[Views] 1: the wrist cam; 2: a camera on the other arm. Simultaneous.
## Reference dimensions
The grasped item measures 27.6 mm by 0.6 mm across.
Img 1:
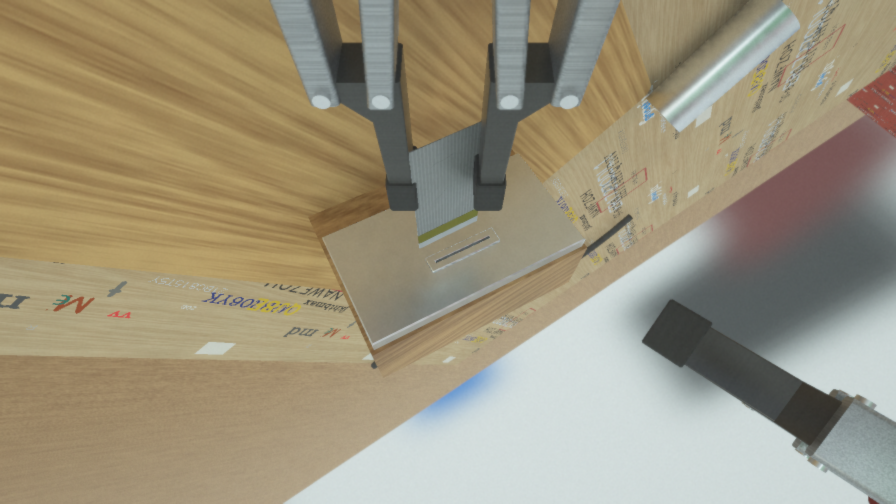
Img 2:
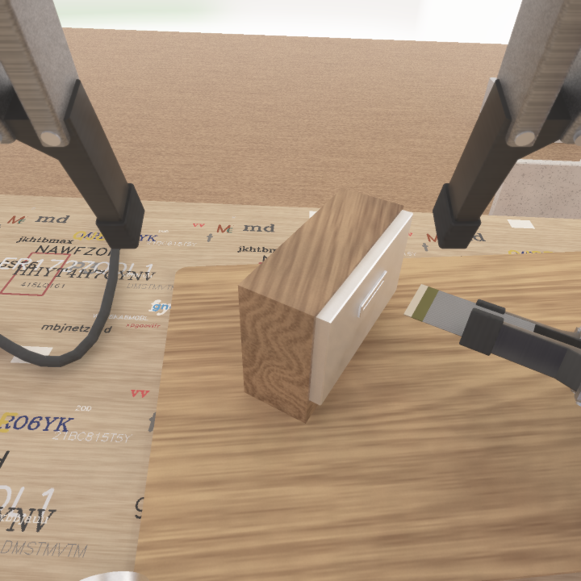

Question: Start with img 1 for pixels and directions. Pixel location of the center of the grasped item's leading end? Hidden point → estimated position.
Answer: (448, 233)
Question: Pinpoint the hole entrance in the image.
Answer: (463, 248)
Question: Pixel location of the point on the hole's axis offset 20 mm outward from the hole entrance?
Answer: (464, 226)
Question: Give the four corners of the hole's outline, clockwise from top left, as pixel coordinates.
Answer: (435, 260), (488, 235), (489, 237), (436, 262)
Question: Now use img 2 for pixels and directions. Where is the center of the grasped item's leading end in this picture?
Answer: (412, 298)
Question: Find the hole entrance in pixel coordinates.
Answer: (374, 293)
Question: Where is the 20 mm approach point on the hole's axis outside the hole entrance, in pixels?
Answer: (410, 307)
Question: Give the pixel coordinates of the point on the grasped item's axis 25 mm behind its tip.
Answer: (459, 315)
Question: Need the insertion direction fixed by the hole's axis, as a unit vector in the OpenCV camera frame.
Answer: [-0.86, -0.34, 0.37]
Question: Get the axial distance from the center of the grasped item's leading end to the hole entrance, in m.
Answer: 0.0189 m
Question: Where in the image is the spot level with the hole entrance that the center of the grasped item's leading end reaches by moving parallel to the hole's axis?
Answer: (379, 286)
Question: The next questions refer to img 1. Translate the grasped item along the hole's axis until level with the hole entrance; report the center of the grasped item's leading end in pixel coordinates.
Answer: (448, 255)
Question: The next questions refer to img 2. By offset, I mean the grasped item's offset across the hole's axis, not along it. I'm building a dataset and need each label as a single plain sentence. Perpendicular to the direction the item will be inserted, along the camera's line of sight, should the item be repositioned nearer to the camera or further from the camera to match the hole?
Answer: It should be repositioned nearer to the camera.
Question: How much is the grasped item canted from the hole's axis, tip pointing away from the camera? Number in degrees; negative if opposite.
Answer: 0
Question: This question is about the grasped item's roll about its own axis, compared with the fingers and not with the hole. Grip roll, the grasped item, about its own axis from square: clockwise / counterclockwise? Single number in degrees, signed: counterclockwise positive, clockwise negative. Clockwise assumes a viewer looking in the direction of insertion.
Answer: 30
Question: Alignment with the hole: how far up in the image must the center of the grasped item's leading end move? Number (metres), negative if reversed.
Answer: -0.0045
